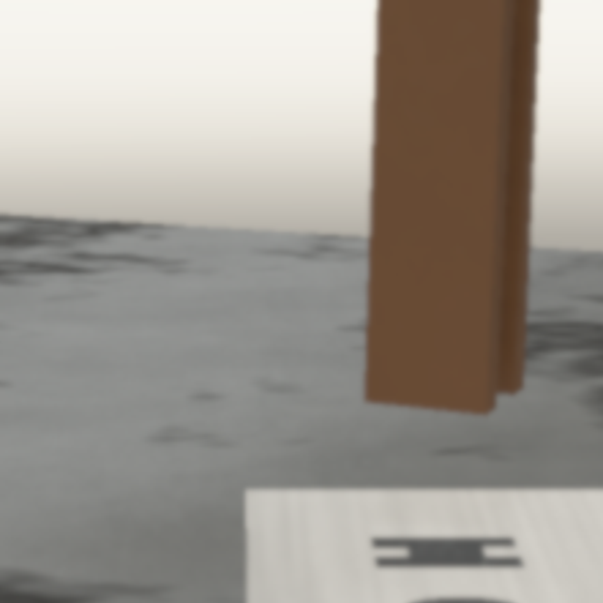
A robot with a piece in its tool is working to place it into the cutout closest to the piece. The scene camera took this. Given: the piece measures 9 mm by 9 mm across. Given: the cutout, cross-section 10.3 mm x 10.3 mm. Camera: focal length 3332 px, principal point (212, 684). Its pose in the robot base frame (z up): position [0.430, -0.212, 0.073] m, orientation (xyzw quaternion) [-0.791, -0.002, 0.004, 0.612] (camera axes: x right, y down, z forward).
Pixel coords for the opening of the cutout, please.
(446, 552)

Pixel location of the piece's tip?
(444, 395)

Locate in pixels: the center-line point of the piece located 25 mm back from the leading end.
(458, 41)

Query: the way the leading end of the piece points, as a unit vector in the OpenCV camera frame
[-0.01, 0.95, 0.32]

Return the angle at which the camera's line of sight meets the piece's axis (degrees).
76.5°

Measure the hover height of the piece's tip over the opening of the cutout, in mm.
11 mm

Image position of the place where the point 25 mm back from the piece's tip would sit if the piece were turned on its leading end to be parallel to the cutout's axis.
(449, 39)

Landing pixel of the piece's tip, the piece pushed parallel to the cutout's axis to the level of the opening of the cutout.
(442, 540)

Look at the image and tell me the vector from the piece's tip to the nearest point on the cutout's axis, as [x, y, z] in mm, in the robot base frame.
[0.0, -3.8, 0.0]

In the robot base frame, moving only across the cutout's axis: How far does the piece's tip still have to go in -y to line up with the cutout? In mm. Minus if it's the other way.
+4

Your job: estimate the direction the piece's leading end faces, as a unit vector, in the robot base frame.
[-0.02, 0.07, -1.00]

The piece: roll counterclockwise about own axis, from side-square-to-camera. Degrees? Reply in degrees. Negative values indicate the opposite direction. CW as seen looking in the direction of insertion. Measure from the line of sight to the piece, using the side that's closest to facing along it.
-17.5

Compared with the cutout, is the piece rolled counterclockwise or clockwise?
clockwise

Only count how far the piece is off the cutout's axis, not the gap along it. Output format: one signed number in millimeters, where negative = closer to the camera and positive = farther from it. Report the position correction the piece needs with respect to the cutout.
-4

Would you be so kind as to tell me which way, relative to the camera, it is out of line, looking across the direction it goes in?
Away from the camera

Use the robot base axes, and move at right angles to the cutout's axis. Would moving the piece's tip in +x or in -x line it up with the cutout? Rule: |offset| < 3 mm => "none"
none

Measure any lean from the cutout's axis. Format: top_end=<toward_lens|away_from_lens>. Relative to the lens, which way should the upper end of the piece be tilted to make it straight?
top_end=away_from_lens

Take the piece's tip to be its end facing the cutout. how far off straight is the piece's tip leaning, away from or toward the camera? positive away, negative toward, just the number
+4.0°

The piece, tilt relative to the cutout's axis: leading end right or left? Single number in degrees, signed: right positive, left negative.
-1.4

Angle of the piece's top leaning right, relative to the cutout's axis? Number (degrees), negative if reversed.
+1.4

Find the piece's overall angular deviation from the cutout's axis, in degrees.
4.3°
